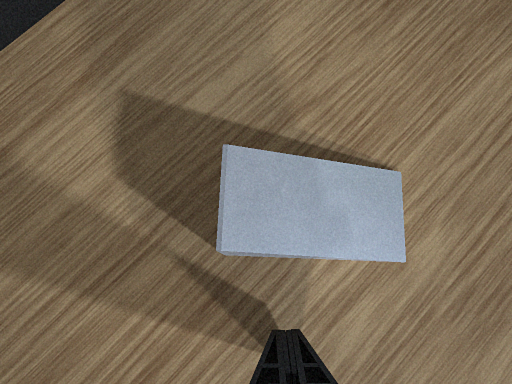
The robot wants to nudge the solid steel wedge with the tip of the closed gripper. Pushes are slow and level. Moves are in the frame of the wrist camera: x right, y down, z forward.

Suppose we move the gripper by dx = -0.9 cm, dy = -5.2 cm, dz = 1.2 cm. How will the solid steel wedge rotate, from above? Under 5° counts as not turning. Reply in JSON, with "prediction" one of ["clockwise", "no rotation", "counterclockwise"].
{"prediction": "clockwise"}
